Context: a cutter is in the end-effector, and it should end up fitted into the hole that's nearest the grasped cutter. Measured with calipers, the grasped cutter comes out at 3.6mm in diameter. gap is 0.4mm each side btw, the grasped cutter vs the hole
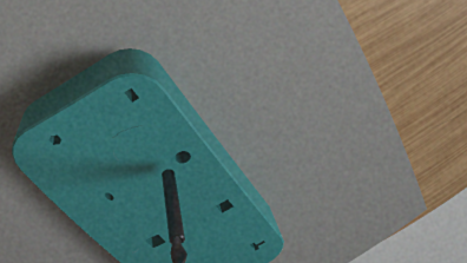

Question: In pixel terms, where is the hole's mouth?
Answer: (182, 157)
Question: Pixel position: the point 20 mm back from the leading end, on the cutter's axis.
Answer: (174, 223)
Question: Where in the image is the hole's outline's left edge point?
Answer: (175, 158)
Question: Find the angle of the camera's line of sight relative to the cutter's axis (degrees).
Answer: 39
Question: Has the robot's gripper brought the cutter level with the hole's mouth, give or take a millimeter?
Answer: No
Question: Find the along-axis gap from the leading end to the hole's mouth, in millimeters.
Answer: 3
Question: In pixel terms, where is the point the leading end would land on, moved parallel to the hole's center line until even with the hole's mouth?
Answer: (166, 165)
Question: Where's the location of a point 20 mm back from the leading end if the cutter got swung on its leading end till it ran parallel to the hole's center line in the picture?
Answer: (175, 223)
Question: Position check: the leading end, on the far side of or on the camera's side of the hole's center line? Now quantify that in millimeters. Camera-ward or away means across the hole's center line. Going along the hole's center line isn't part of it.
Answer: 2 mm to the far side
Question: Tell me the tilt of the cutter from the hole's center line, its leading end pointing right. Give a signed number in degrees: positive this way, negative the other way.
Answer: 1
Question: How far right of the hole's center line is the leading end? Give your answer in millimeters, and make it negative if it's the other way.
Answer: -5
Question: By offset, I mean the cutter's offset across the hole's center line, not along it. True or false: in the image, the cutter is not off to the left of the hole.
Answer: False
